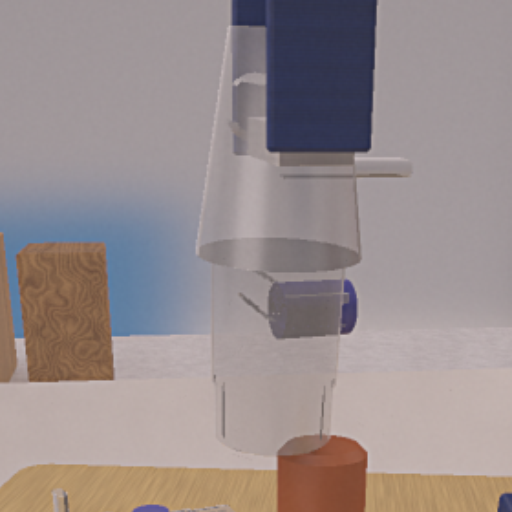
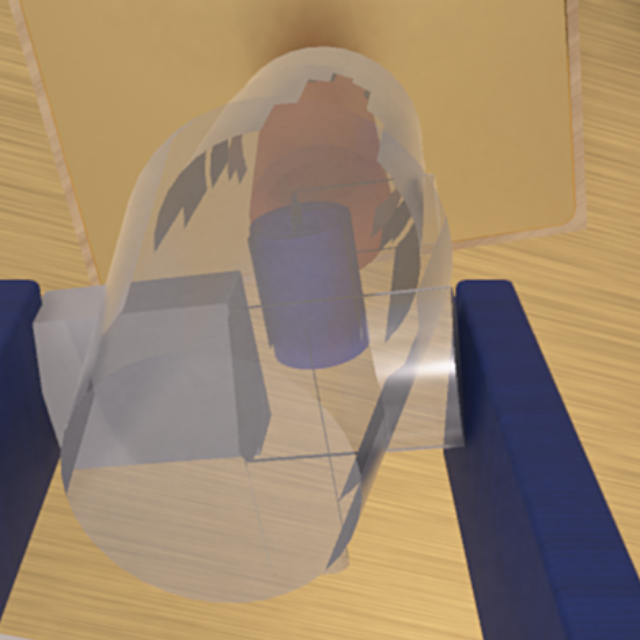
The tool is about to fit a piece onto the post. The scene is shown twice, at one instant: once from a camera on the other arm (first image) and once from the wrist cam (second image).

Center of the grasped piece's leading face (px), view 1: x=272, y=433
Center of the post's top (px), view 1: x=322, y=444
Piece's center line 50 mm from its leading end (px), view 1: x=280, y=208
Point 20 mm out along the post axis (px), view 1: x=324, y=360
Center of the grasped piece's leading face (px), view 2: x=324, y=145
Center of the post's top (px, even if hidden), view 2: x=321, y=219
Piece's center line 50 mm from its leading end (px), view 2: x=273, y=297
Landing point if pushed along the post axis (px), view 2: x=324, y=138
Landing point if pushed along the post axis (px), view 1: x=272, y=446

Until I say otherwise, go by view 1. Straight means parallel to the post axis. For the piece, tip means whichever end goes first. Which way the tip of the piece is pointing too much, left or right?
It points too much to the left.

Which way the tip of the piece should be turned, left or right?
It should be turned to the right.

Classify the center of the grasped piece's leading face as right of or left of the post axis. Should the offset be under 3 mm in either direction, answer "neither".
Left

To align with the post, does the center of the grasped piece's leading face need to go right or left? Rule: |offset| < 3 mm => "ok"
Right

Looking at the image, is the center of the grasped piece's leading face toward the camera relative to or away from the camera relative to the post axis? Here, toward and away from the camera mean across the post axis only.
Toward

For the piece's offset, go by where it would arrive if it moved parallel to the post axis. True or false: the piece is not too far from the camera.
True

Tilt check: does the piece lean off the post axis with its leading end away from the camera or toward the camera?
Away
